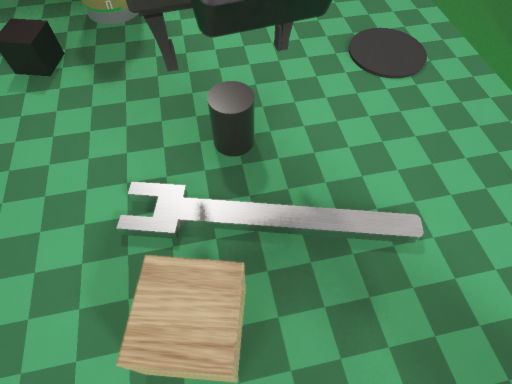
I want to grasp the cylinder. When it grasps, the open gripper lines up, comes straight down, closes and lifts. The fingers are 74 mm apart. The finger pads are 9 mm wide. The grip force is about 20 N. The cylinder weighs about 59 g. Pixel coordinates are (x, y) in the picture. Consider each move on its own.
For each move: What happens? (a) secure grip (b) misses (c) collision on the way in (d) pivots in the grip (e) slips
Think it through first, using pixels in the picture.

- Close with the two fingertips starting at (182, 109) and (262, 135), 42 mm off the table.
Way in: clear.
The fingers overlap it by 13 mm from their tips.
They meet a corner or a slope.
That's too steep for friction to hold.
Answer: e

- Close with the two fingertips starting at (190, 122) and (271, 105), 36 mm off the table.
Way in: clear.
The fingers overlap it by 19 mm from their tips.
Width at the pads: 38 mm
Once gripped, the pads press on it head-on.
Weight: about 59 g
Center of mass: (232, 120), 1 mm horizontally from the middle of where it's gripped
The pads can hold that.
Answer: a

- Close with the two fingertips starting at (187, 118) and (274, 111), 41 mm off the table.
Way in: clear.
The fingers overlap it by 14 mm from their tips.
Width at the pads: 37 mm
Once gripped, the pads press on it about 10° from head-on.
Weight: about 59 g
Center of mass: (232, 120), 7 mm horizontally from the middle of where it's gripped
The pads can hold that.
Answer: a
